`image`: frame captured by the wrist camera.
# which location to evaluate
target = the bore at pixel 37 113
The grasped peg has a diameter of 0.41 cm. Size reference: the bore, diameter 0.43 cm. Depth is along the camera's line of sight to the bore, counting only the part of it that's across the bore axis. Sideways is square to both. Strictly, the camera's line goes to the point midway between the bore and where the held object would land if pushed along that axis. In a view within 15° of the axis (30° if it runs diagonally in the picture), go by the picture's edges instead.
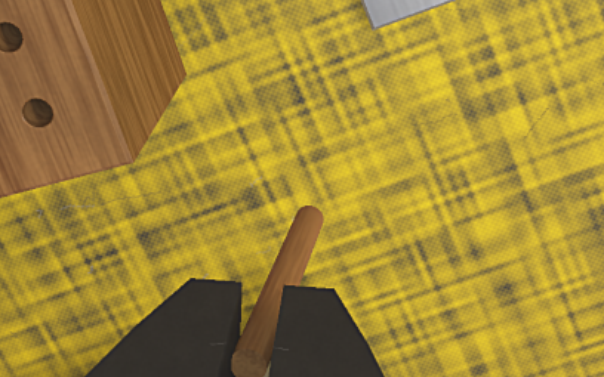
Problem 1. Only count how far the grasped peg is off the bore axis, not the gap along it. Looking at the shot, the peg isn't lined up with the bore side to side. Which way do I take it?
Left
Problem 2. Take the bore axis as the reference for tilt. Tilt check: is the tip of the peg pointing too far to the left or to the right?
right
